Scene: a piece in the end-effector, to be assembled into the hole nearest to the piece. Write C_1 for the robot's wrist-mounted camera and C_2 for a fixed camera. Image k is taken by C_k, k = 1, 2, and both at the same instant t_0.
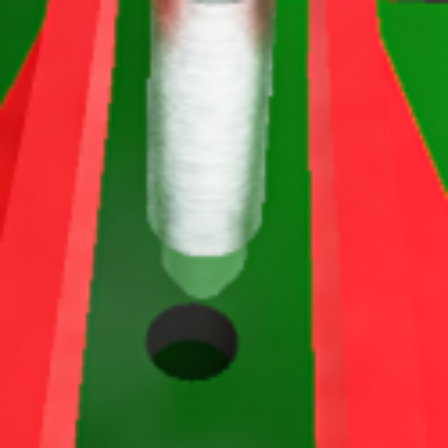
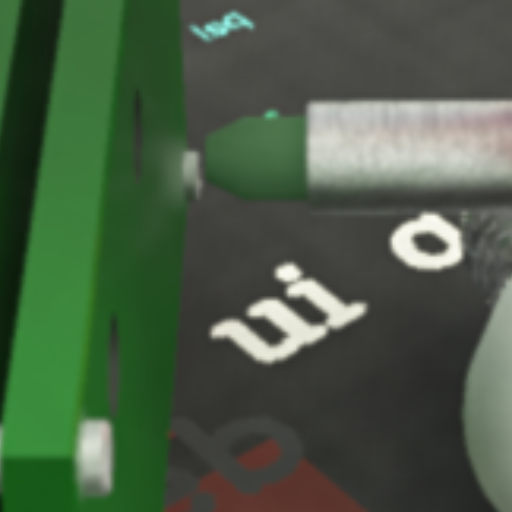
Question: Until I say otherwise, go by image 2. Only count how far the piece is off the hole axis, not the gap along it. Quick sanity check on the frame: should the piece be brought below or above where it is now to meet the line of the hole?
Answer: Above

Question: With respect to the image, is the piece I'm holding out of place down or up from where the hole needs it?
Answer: down

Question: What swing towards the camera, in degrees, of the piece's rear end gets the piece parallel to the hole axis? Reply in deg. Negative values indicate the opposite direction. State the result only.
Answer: 0

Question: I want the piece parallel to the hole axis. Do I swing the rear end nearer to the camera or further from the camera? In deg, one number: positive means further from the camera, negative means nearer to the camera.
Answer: 0

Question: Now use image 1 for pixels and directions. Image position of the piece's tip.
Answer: (201, 280)

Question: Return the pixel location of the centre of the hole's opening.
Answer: (192, 341)

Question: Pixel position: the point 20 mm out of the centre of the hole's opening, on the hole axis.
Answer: (197, 193)

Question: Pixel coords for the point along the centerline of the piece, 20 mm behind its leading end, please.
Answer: (208, 126)

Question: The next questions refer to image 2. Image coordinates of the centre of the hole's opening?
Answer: (137, 136)

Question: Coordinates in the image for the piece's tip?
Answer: (206, 158)

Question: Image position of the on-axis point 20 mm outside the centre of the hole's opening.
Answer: (359, 135)

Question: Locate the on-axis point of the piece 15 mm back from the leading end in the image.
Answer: (372, 157)

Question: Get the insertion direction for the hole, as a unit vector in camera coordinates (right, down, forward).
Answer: [-1.00, 0.01, -0.02]

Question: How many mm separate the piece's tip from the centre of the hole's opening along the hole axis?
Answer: 6.1 mm

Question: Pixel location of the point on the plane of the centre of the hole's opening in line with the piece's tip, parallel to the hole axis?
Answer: (138, 159)

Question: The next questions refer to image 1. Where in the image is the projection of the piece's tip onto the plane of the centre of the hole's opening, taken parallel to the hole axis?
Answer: (200, 323)

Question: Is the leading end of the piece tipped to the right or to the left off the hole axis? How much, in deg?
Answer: 0°
